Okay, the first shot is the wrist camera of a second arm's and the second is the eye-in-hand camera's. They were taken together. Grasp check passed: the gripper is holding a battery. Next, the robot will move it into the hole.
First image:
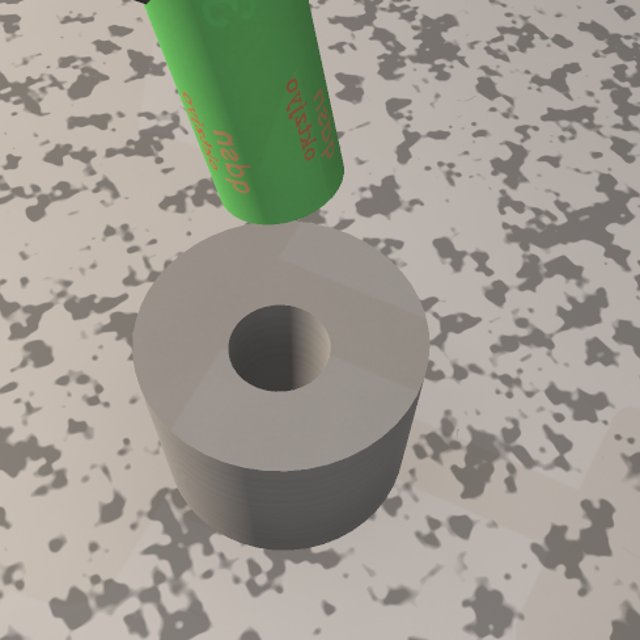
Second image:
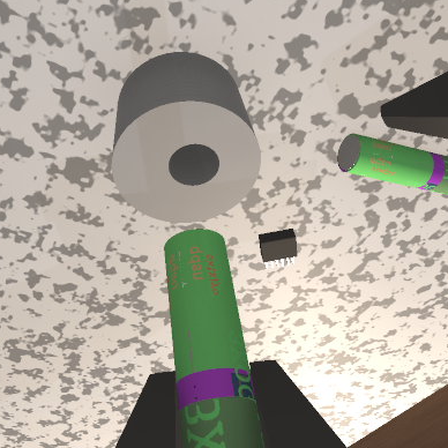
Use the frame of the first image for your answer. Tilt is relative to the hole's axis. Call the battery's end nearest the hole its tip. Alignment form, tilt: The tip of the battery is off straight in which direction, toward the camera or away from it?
The tip is off straight by 5° toward the camera.
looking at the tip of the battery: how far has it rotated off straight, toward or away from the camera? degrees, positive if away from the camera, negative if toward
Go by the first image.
-5°
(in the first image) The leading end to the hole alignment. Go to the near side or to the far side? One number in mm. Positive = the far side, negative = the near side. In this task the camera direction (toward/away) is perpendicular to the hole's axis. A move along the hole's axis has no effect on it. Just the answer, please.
-3.5
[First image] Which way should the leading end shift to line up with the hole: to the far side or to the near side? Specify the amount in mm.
3.5 mm to the near side
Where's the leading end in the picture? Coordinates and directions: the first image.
(281, 180)
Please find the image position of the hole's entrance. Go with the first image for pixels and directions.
(279, 346)
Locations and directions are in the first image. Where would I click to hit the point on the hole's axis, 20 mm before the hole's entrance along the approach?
(276, 291)
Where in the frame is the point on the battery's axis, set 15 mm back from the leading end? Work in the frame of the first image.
(258, 103)
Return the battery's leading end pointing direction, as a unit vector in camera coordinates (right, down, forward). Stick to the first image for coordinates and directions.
[0.16, 0.56, 0.81]
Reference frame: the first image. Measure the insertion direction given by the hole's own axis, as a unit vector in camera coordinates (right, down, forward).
[-0.05, 0.51, 0.86]
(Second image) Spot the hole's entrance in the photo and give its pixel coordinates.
(193, 165)
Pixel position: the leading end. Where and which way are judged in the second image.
(194, 245)
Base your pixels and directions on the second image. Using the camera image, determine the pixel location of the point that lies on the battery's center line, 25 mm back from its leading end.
(204, 315)
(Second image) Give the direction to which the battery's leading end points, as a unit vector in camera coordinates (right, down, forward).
[-0.09, -0.75, 0.65]
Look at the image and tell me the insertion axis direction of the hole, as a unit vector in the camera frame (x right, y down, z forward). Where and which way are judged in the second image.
[-0.05, -0.59, 0.80]
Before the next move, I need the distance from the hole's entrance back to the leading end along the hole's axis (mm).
45.9
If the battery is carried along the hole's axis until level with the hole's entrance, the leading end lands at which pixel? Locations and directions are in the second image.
(185, 167)
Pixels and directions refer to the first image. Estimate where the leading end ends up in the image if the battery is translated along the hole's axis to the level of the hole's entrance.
(286, 332)
